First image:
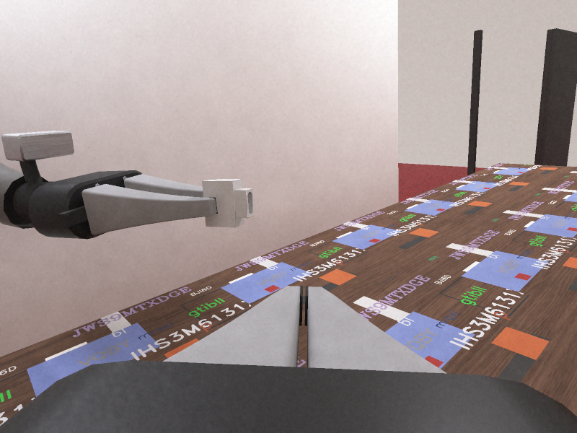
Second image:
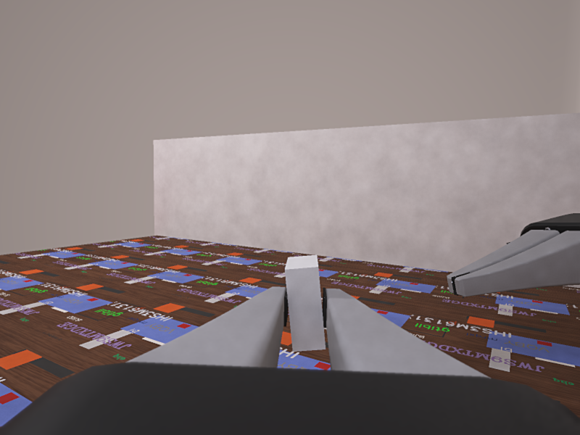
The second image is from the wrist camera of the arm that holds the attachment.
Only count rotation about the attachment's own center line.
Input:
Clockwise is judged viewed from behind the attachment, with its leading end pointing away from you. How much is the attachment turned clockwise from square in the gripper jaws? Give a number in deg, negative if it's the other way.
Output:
-7

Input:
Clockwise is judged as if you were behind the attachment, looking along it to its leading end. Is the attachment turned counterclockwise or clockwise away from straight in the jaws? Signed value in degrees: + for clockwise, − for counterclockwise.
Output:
-7

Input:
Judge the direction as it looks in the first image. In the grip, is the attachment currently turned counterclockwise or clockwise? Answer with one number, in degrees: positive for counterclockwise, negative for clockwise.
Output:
-7
